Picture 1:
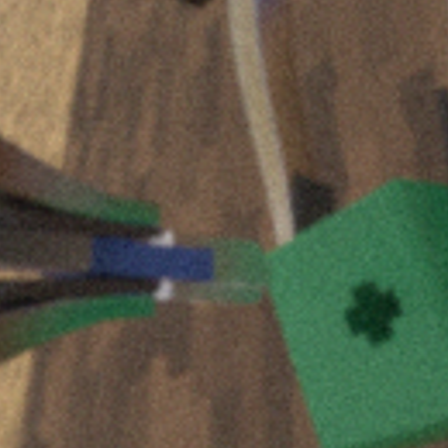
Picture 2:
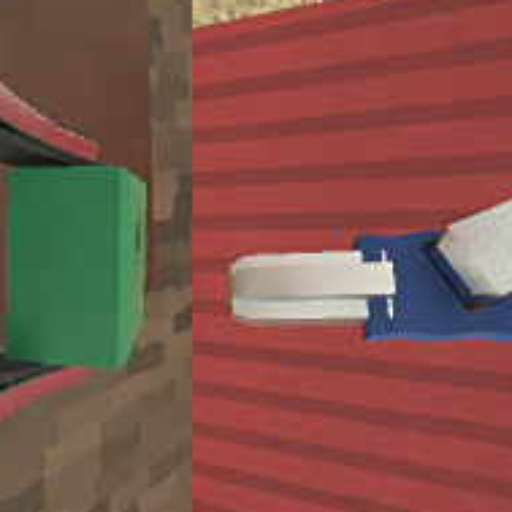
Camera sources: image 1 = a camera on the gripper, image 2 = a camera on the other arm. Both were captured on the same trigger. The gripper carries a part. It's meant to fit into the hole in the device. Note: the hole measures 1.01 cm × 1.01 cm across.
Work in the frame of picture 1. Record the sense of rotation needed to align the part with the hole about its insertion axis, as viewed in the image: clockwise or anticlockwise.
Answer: anticlockwise
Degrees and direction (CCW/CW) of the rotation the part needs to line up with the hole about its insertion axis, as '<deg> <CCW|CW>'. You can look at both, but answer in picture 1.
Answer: 23 CCW
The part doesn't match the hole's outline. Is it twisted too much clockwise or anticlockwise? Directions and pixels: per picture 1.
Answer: clockwise
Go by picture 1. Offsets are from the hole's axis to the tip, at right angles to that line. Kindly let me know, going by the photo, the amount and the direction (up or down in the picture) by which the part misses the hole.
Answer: Up, 5.8 mm
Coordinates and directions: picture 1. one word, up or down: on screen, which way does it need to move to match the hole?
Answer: down
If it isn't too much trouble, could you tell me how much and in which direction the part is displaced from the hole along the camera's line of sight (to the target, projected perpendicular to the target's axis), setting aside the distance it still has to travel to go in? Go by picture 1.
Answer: 10.9 mm away from the camera
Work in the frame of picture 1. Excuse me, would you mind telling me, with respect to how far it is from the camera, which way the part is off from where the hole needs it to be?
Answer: Too far from the camera
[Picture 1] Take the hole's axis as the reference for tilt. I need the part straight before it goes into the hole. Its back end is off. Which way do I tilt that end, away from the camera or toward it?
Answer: Away from the camera.
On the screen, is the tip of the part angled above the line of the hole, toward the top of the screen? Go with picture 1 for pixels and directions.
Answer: No
